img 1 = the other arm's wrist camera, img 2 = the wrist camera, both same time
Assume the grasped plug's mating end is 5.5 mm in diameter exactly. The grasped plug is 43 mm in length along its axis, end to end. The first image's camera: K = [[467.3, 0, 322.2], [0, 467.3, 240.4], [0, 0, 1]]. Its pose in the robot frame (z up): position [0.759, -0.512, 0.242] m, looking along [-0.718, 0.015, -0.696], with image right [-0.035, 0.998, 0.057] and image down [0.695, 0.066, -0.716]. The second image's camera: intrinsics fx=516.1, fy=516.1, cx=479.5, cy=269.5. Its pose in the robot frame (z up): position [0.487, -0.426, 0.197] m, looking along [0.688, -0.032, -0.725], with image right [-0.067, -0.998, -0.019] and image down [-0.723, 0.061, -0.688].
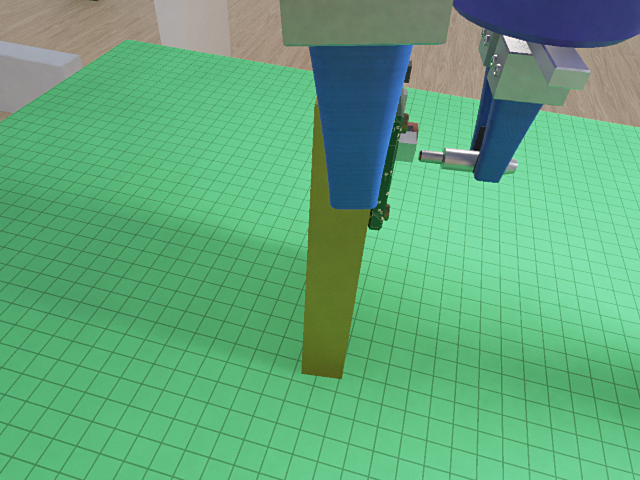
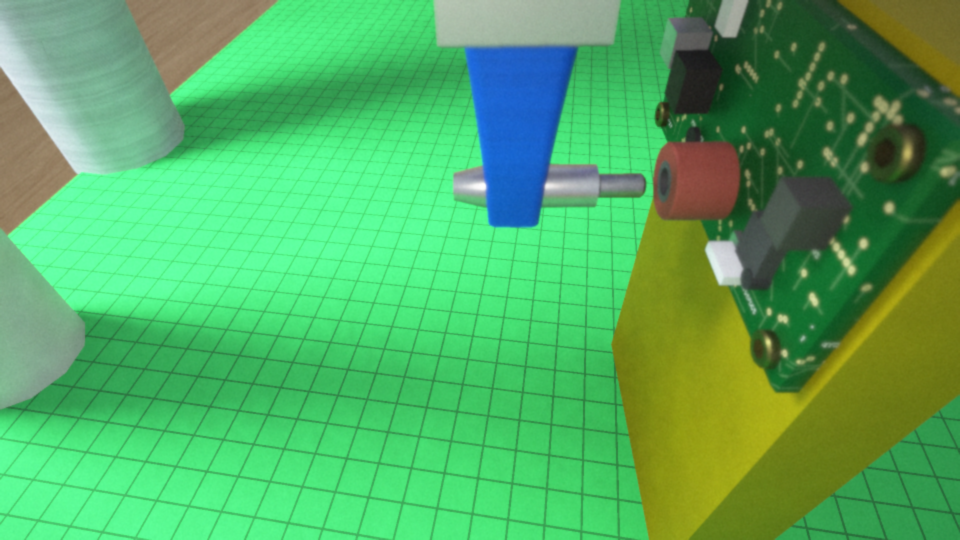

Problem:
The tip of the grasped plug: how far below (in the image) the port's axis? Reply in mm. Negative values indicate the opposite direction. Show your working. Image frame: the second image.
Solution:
Tip at [643, 185], port at [664, 181]
Gap along the axis ≈ 2.4 mm
Pushed straight in, it lands at [654, 185]
Its miss has a component of 3.6 px down in the image
Scale that way ≈ 4.63 px/mm
Offset = 3.6 / 4.63 = 0.8 mm
So: 0.8

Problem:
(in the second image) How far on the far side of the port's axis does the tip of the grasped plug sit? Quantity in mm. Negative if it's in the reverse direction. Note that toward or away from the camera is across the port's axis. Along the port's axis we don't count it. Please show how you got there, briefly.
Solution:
The second image: tip at [643, 185], port at [664, 181]
The first image: tip at [418, 155], port at [415, 141]
Let g be the gap along the axis, d the offset away from the second image's camera, and s the offset downward in the second image
s ≈ 0.8 mm
In the second image it looks 4.3 mm out along the axis: 0.95 g + 0.31 d = 4.3
In the first image it looks 6.1 mm across the axis (down is positive): 0.93 d + 0.37 s = 6.1
Solving: g = 2.5 mm, d = 6.2 mm
So: 6.2
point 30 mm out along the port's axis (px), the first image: [481, 148]
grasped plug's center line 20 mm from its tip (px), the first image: [463, 160]
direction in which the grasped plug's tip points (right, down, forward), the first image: [-0.99, -0.12, 0.04]
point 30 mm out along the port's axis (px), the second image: [523, 182]
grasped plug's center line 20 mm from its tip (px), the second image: [554, 186]
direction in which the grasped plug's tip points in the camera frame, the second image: [1.00, 0.00, -0.02]
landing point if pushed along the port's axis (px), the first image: [413, 155]

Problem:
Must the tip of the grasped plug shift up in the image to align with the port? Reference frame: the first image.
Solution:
yes

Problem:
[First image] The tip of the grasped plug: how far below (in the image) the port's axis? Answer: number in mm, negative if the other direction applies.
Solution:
6.1

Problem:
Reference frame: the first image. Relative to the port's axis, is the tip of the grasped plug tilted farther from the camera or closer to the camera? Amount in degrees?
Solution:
0°
